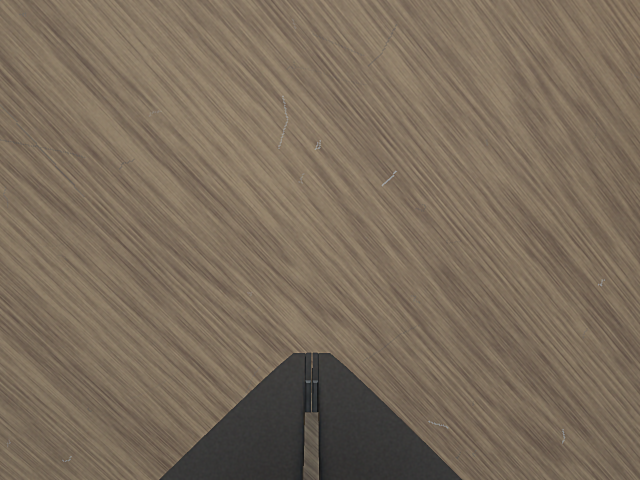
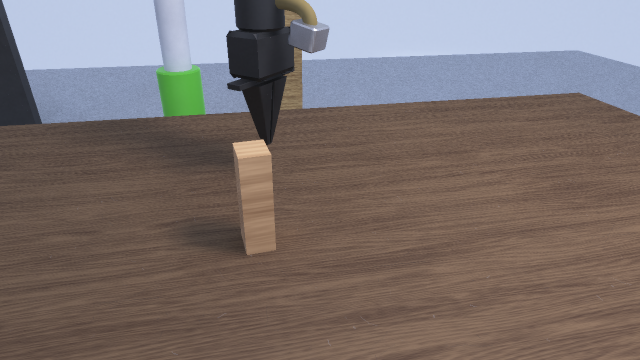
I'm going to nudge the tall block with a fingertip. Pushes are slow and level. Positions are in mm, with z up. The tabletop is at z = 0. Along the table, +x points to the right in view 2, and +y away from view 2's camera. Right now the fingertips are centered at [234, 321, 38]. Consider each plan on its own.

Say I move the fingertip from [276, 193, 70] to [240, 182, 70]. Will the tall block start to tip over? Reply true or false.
true

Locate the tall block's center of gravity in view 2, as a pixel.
[254, 198]

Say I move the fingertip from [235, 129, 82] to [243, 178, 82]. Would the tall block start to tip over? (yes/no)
yes

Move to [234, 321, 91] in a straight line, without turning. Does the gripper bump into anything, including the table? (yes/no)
no

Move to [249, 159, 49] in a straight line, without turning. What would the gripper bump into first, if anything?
The tall block

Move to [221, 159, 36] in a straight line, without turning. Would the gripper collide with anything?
Yes

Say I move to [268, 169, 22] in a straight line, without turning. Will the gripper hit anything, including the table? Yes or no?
Yes
